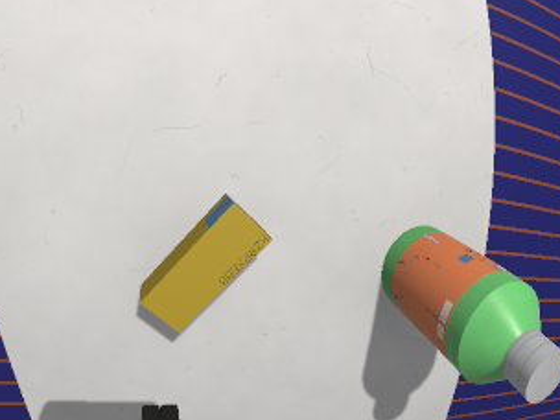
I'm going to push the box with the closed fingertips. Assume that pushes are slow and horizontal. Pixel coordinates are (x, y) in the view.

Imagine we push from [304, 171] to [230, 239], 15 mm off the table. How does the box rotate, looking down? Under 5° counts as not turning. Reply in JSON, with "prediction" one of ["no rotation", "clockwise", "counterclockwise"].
{"prediction": "no rotation"}
